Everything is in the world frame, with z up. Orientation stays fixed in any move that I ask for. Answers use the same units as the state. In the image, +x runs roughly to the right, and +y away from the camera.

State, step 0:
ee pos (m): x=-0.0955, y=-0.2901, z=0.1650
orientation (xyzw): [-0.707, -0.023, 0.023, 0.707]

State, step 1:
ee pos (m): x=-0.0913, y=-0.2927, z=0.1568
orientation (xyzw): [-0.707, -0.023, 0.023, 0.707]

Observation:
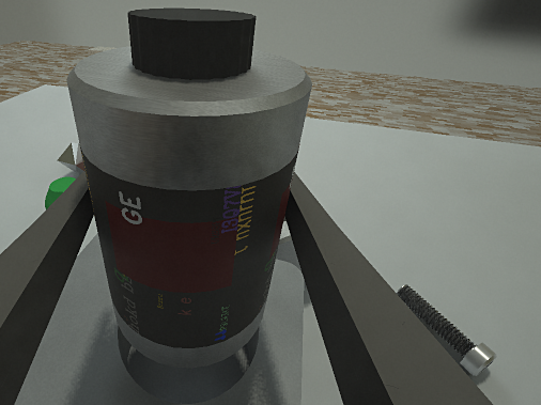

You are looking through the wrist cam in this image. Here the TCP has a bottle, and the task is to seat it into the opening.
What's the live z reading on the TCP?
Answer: 0.1568
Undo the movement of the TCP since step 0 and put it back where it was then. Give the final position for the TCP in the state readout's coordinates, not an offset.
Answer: x=-0.0955, y=-0.2901, z=0.1650
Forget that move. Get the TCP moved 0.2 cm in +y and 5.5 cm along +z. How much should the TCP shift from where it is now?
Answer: x=0.0000, y=0.0020, z=0.0550
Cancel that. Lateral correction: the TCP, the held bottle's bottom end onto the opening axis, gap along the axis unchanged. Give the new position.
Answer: x=-0.0918, y=-0.2925, z=0.1568
